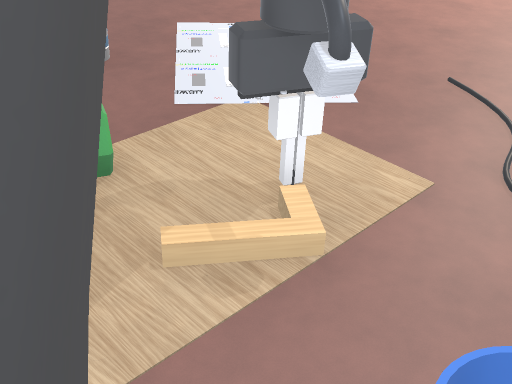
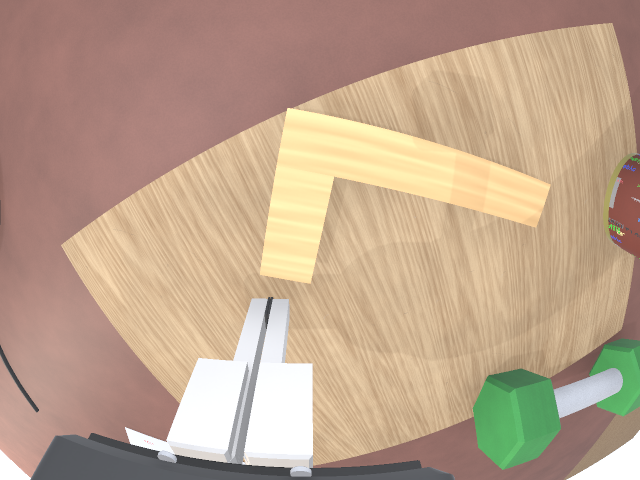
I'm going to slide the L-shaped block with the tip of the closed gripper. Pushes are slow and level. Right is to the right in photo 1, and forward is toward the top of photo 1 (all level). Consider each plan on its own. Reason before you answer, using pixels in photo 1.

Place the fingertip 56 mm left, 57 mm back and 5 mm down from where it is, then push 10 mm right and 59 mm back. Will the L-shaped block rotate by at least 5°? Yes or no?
Center of mass: (258, 232)
Path: (222, 223) to (232, 273)
Looking along the push, its line passes 25 mm right of the center of mass.
Pushing on the right turns it counterclockwise.
Answer: Yes

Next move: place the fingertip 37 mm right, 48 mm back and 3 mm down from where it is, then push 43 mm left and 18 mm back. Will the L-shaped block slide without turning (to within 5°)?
Center of mass: (258, 232)
Path: (339, 218) to (286, 230)
The line of the push goes through the center of mass.
That leaves almost no lever to turn it.
Answer: Yes.

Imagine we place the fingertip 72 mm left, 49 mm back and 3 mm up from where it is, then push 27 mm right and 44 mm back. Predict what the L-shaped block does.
Center of mass: (258, 232)
Path: (202, 209) to (234, 243)
Looking along the push, its line passes 24 mm right of the center of mass.
Pushing on the right turns it counterclockwise.
Answer: It slides, and turns counterclockwise by about 20° (seen from above).

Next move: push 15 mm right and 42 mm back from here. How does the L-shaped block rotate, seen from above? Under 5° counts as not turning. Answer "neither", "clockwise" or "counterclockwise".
Center of mass: (258, 232)
Path: (290, 182) to (311, 210)
Looking along the push, its line passes 52 mm left of the center of mass.
Pushing on the left turns it clockwise.
Answer: clockwise

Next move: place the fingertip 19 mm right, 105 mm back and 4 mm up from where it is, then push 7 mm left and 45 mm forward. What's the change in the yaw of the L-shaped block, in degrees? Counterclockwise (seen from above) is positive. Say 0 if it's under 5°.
Center of mass: (258, 232)
Path: (324, 256) to (309, 219)
Looking along the push, its line passes 41 mm right of the center of mass.
Pushing on the right turns it counterclockwise.
Answer: 24

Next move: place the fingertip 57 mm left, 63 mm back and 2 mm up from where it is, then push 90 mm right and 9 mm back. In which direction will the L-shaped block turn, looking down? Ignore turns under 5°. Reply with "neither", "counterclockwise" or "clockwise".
Center of mass: (258, 232)
Path: (221, 220) to (338, 230)
Looking along the push, its line passes 10 mm left of the center of mass.
Pushing on the left turns it clockwise.
Answer: clockwise
